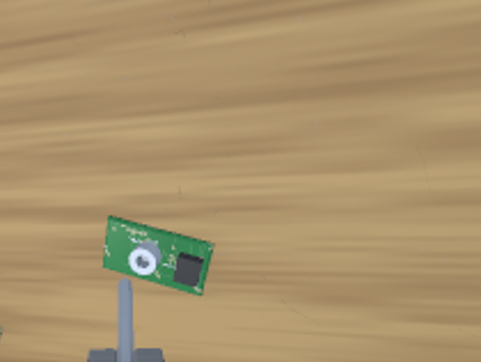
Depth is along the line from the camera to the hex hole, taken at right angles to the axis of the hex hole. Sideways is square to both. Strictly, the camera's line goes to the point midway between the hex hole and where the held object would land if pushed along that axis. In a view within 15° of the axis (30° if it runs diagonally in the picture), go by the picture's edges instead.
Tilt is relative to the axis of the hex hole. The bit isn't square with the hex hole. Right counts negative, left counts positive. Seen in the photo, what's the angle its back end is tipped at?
-19°
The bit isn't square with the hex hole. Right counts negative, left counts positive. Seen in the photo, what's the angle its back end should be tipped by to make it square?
19°
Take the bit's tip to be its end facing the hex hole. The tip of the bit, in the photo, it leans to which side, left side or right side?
left
